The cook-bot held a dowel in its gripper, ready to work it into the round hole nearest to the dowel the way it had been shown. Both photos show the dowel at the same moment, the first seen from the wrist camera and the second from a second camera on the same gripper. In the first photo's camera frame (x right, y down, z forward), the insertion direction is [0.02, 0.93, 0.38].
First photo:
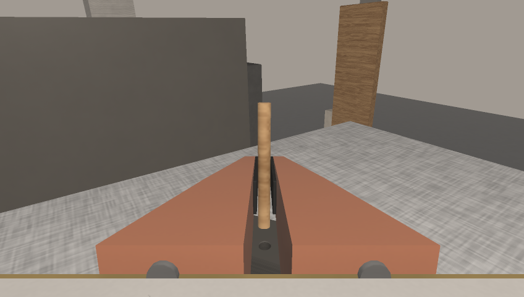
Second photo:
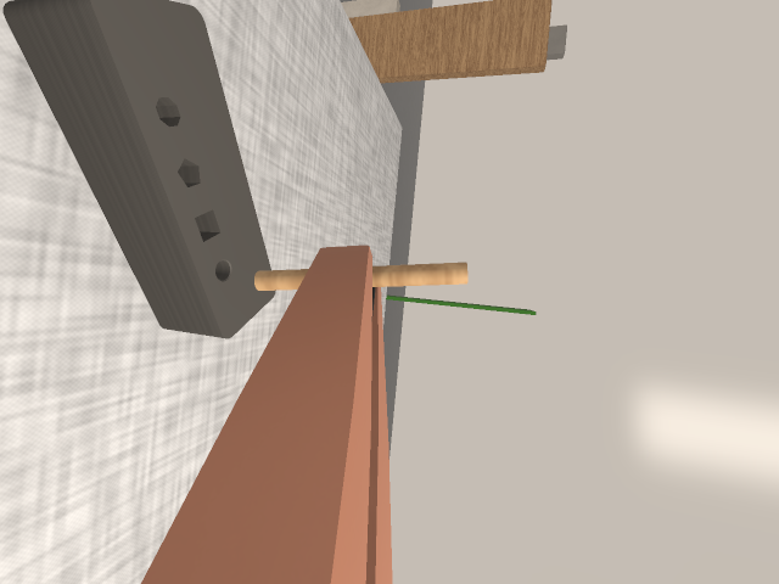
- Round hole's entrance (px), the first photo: (264, 245)
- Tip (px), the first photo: (264, 226)
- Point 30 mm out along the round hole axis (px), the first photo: (263, 197)
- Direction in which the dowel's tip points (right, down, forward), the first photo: [0.00, 0.98, 0.22]
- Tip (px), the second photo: (259, 280)
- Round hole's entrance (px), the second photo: (223, 270)
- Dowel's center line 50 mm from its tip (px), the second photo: (424, 274)
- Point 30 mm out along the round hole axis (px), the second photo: (308, 278)
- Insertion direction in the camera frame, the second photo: [-0.96, -0.09, 0.26]
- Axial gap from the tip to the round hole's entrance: 14.7 mm
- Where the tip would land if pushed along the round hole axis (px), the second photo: (219, 276)
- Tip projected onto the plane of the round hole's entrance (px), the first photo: (264, 249)

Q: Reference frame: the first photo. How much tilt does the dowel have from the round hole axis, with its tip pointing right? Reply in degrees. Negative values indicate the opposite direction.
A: -1

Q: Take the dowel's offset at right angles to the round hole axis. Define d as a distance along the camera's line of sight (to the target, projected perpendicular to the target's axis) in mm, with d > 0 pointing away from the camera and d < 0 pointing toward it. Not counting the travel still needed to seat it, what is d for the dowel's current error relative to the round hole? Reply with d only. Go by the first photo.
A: -2.6

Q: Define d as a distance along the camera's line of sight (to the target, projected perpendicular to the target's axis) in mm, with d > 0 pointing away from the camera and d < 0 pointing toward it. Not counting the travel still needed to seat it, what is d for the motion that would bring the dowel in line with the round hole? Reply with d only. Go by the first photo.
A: 2.6

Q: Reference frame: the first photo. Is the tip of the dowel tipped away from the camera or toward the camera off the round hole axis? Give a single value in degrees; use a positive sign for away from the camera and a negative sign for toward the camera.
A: -10

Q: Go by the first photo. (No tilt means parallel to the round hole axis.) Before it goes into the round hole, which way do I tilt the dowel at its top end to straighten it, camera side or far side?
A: Camera side

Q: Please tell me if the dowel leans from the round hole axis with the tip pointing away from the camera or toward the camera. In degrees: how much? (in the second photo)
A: Toward, 6°

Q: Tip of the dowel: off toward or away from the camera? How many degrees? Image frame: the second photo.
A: Toward, 6°

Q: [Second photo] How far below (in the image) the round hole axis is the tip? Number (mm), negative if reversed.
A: 2.1

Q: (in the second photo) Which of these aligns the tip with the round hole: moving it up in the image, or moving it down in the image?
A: Up

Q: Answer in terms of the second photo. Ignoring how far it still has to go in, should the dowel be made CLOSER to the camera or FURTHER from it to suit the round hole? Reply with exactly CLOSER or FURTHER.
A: FURTHER

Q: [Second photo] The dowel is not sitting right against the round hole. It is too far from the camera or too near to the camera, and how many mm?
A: Too near to the camera, by 1.5 mm.
